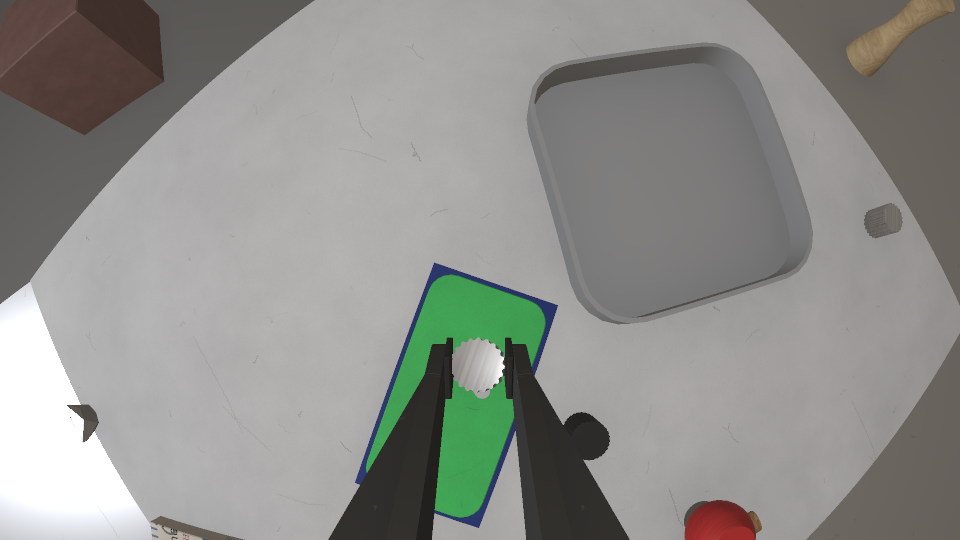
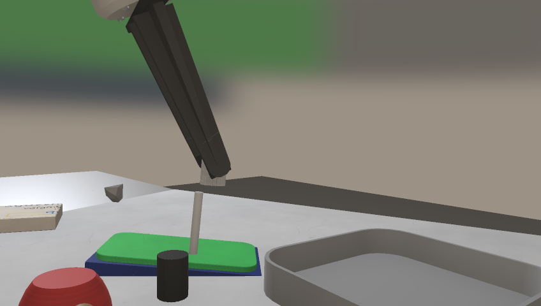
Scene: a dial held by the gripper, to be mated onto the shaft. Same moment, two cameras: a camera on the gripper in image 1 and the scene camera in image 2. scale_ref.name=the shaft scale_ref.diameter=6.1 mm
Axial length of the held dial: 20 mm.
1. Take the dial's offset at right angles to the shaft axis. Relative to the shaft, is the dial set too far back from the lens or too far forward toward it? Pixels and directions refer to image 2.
Too far back from the lens, 2.6 mm.
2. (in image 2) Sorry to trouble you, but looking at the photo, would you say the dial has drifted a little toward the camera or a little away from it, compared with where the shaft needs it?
away
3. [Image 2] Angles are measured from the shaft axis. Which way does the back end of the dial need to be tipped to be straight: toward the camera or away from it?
The back end needs to be tipped toward the camera.
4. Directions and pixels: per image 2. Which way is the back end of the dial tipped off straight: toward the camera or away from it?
The back end is tipped away from the camera.
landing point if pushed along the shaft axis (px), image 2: (211,192)
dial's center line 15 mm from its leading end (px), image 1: (478,365)
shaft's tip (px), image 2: (198,192)
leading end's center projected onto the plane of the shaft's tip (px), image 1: (482,365)
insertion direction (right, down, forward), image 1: [0.00, 0.20, 0.98]
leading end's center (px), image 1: (482,365)
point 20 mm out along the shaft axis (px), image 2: (201,164)
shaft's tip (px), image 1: (482,390)
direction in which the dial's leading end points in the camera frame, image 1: [0.09, 0.20, 0.97]
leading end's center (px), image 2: (212,184)
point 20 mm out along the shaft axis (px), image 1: (482,393)
